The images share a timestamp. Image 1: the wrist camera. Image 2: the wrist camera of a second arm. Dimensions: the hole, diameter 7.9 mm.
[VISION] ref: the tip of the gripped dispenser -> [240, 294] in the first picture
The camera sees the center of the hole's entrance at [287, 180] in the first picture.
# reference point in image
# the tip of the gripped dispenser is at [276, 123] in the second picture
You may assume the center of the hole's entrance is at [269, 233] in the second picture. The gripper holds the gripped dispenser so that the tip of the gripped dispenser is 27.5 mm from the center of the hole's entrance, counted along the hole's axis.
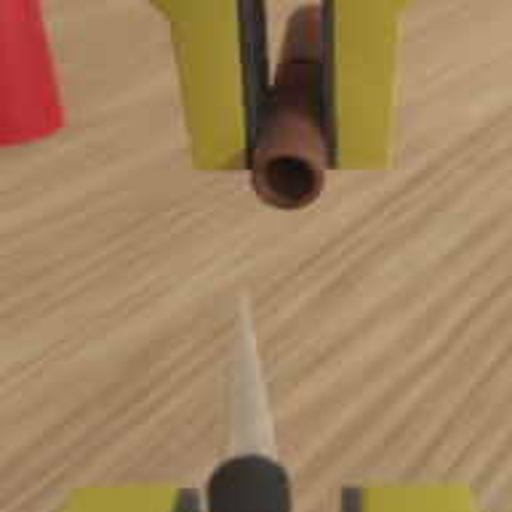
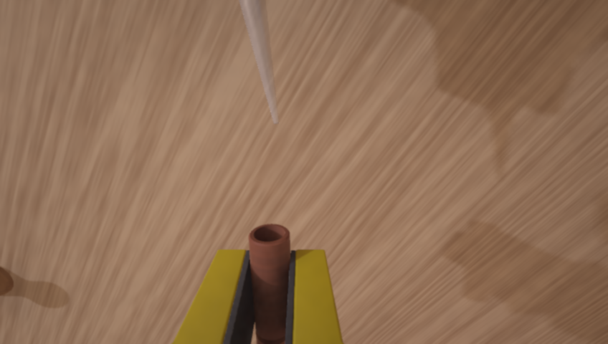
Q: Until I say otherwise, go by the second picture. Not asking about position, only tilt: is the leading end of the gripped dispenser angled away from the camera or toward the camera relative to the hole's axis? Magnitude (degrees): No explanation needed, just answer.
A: away, 1 degree
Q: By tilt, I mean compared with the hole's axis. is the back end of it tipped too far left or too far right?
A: left
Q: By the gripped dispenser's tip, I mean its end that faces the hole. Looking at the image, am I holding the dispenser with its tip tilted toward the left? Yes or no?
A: No
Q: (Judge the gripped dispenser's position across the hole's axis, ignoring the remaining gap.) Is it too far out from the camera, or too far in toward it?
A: Too far in toward the camera, 1.5 mm.
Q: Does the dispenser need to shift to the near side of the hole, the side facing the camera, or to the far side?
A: far
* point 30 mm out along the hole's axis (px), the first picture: [263, 315]
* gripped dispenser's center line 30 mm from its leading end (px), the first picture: [248, 492]
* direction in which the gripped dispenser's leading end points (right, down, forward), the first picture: [-0.14, -0.48, 0.87]
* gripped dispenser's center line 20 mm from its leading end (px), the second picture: [256, 17]
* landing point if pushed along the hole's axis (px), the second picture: [280, 235]
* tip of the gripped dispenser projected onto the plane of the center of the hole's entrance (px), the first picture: [266, 174]
